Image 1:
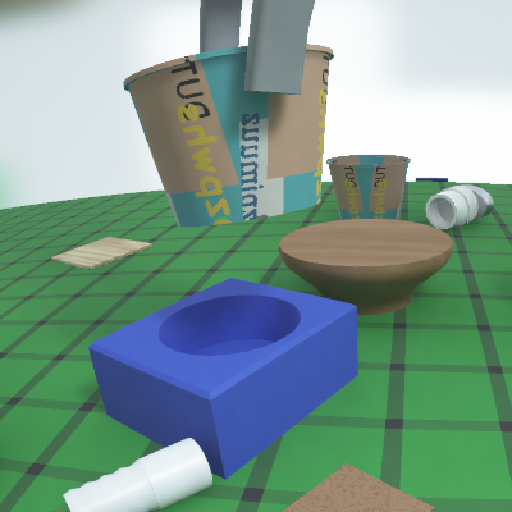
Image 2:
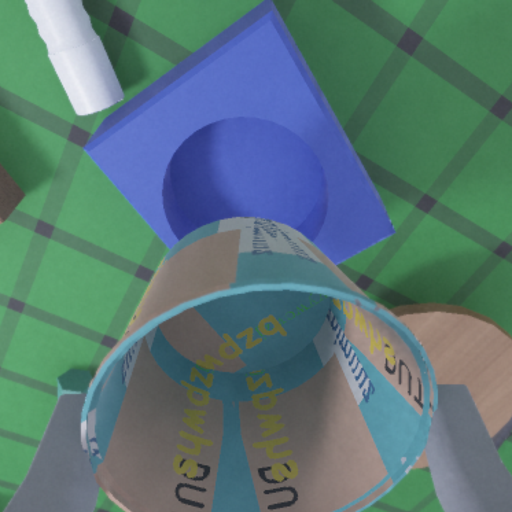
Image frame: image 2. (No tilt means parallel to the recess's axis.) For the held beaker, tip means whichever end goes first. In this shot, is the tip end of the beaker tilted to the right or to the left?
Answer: It's tilted to the left.
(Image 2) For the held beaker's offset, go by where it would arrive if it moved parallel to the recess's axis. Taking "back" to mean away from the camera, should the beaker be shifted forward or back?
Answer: forward
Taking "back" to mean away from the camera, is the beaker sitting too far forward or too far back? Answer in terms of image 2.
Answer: too far back
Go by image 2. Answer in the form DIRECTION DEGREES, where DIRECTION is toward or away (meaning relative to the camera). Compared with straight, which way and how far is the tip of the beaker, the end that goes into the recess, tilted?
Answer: away 2
